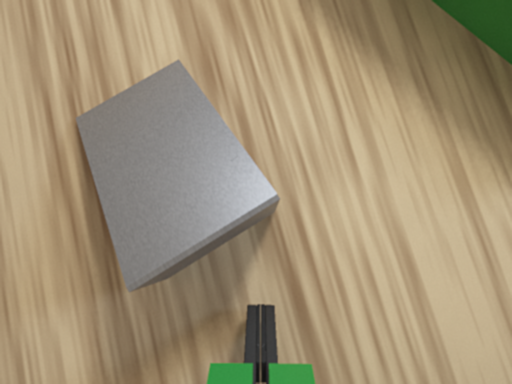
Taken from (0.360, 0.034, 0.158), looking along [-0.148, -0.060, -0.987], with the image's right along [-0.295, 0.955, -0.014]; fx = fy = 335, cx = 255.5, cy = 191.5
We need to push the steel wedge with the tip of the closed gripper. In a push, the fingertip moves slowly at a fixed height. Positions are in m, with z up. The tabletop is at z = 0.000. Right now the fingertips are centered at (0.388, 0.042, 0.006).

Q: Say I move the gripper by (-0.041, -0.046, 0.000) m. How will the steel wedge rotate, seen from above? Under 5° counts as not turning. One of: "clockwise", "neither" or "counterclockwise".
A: neither

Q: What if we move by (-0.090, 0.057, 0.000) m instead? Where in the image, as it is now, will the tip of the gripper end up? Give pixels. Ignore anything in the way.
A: (434, 157)

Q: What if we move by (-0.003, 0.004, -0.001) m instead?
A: (272, 308)
